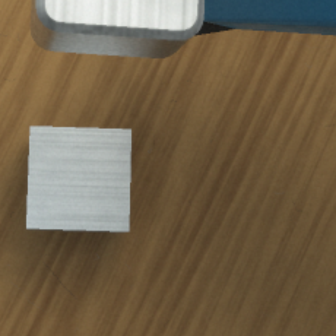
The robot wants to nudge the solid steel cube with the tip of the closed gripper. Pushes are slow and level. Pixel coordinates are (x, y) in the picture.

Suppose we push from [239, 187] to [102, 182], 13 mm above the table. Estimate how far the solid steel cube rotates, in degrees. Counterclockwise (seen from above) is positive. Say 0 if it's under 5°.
0
